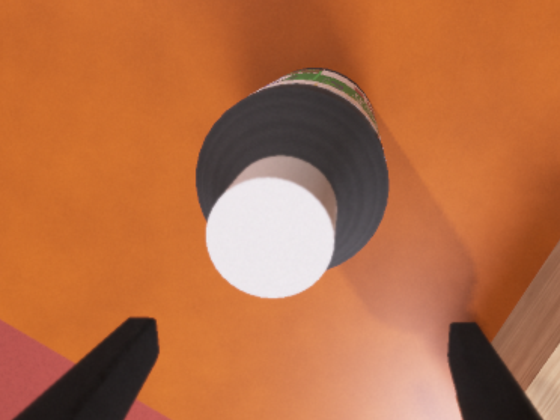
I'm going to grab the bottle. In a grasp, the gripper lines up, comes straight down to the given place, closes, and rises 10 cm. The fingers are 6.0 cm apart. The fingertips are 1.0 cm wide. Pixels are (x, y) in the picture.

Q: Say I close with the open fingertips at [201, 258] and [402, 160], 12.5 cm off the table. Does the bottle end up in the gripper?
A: Yes.
